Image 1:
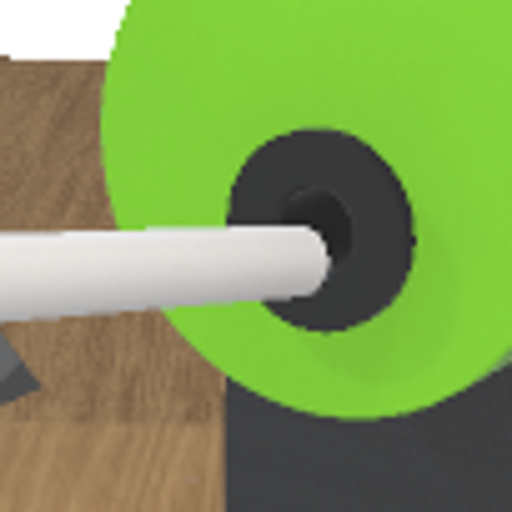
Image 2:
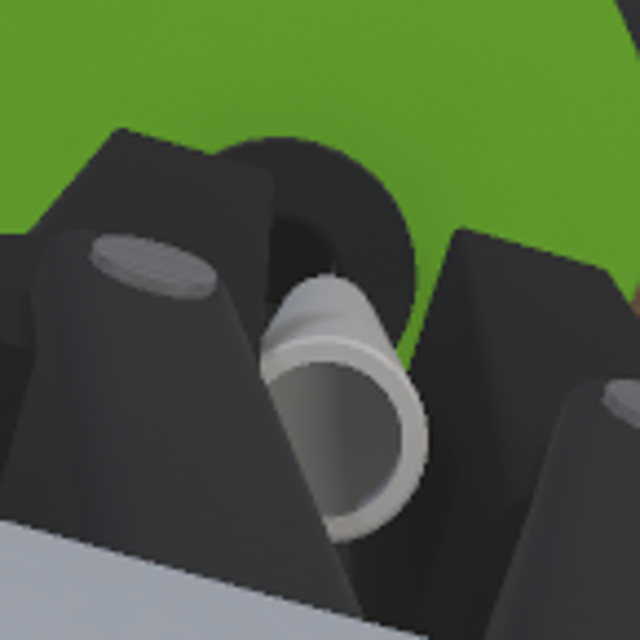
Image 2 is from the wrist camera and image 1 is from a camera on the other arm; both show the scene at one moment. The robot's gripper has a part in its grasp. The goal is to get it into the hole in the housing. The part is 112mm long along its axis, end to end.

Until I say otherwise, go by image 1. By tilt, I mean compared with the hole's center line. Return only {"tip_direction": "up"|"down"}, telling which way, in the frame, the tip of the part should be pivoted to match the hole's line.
{"tip_direction": "up"}
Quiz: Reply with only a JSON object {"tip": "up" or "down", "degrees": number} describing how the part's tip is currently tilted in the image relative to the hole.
{"tip": "down", "degrees": 10}
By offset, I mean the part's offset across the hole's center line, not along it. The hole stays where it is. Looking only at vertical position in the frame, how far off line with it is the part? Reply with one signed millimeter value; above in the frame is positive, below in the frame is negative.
-2.4 mm
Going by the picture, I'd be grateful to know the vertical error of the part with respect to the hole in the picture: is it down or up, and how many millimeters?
Down, 2.4 mm
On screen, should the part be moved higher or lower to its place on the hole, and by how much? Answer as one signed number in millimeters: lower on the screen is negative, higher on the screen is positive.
+2.4 mm
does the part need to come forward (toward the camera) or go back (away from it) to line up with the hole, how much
back, 3.9 mm
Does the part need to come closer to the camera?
No.
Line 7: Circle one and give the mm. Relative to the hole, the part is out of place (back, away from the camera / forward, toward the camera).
Forward, toward the camera, 3.9 mm
